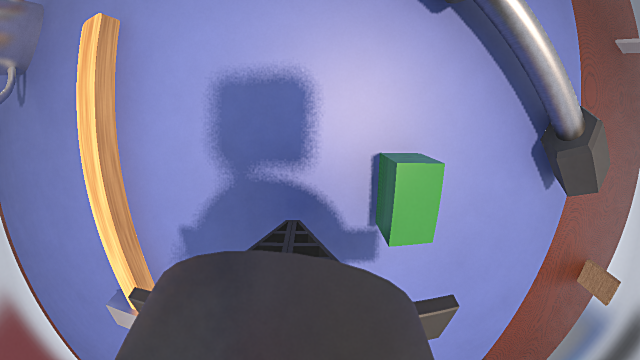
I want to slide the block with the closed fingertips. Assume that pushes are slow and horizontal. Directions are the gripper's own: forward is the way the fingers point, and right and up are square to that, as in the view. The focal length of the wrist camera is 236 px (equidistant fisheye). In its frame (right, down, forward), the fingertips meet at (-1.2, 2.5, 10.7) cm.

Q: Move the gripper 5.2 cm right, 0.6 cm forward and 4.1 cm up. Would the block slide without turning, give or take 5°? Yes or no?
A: No

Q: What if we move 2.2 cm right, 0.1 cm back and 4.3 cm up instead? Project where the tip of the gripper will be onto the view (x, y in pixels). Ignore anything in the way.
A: (347, 142)
